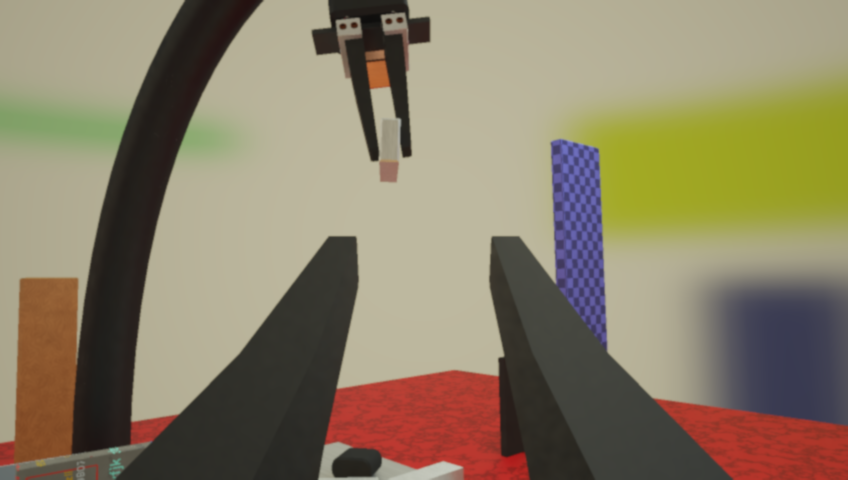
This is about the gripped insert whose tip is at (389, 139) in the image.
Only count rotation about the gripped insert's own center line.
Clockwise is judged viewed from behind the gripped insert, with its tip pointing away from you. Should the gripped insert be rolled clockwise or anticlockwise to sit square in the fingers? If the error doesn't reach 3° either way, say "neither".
clockwise
